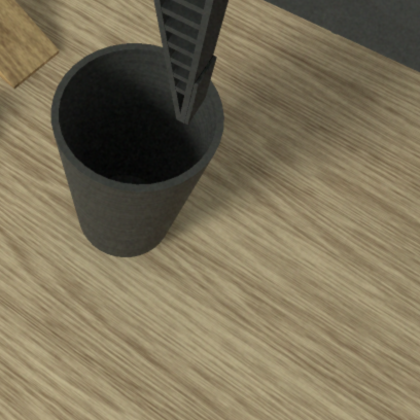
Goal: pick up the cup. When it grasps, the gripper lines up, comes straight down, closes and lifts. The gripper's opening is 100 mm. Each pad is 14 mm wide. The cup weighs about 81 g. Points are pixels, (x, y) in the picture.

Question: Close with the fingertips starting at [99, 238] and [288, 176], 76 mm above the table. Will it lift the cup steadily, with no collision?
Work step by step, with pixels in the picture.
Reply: Way in: clear.
The fingers overlap it by 39 mm from their tips.
They only catch its edge, so the first finger pushes it aside.
Answer: No.
